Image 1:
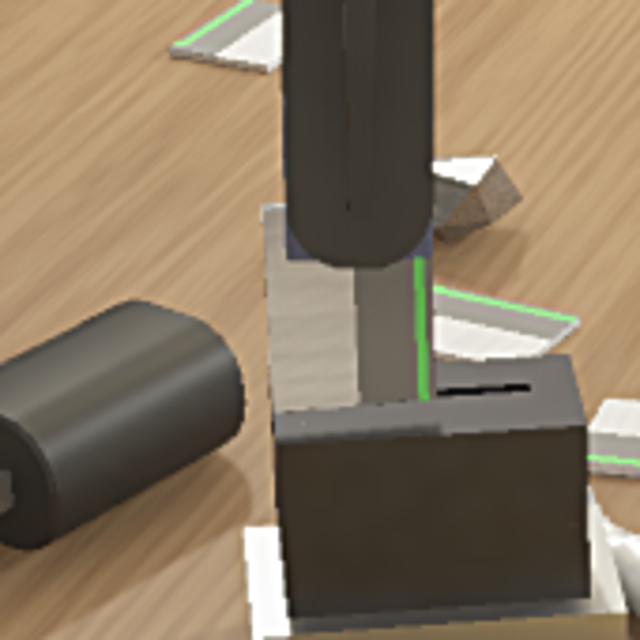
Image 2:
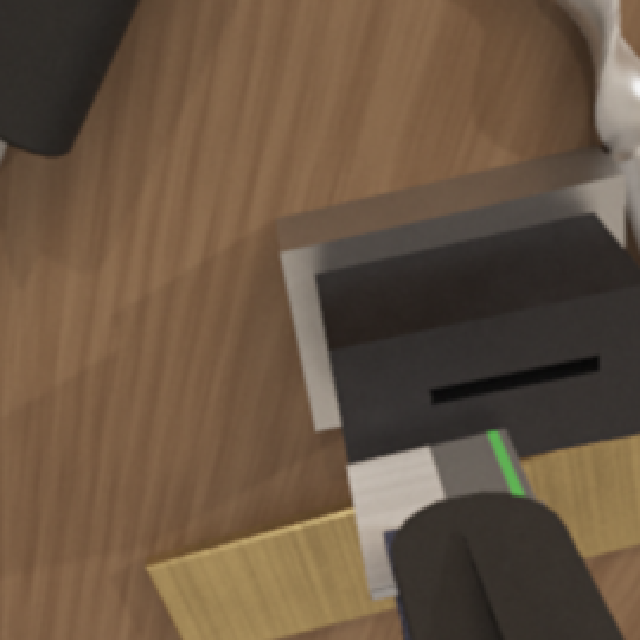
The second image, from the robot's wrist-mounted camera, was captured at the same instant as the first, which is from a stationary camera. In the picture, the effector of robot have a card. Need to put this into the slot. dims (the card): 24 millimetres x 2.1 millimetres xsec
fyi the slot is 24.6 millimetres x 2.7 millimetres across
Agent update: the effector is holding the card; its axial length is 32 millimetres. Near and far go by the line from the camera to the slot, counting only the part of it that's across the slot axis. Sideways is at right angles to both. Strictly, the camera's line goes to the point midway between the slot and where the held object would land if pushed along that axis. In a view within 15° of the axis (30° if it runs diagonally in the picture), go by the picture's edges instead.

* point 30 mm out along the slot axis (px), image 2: [566, 491]
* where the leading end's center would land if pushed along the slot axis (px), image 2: [423, 443]
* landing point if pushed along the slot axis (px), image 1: [355, 421]
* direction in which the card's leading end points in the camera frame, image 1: [0.01, 0.92, 0.39]
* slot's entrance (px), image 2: [514, 380]
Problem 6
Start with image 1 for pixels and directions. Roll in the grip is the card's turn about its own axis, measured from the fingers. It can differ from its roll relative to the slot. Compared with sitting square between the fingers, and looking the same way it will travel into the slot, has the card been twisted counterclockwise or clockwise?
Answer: counterclockwise
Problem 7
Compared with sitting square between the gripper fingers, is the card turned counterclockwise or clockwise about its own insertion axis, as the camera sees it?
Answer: Counterclockwise
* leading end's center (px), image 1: [354, 403]
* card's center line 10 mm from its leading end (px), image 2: [436, 486]
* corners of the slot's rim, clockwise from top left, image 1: [364, 393], [529, 383], [531, 391], [365, 401]
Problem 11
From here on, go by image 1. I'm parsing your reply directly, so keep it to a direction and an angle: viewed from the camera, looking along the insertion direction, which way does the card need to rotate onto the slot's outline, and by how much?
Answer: clockwise 3°
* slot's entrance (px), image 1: [447, 392]
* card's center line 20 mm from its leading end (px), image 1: [349, 277]
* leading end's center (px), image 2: [426, 452]
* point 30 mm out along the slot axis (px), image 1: [442, 207]
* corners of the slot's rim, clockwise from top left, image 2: [430, 389], [599, 354], [599, 371], [431, 405]
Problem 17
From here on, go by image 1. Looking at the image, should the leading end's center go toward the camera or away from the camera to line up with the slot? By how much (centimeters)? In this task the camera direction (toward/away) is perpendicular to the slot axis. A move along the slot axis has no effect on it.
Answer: away, 0.8 cm
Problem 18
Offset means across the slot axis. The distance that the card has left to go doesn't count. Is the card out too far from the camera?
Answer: No
